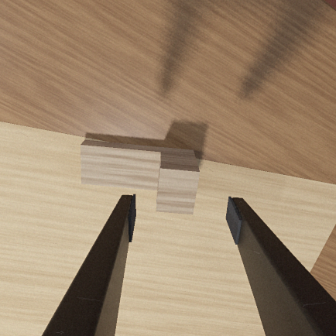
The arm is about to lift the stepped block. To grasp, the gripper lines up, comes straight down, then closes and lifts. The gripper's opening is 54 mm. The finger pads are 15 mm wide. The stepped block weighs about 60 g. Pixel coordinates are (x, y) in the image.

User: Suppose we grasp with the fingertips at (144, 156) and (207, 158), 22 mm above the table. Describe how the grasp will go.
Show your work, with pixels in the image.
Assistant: Way in: clear.
The fingers overlap it by 30 mm from their tips.
Width at the pads: 30 mm
Once gripped, the pads press on it head-on.
Weight: about 60 g
Center of mass: (153, 173), 26 mm horizontally from the middle of where it's gripped
The pads can hold that.
Answer: It's held firmly, and lifts cleanly.
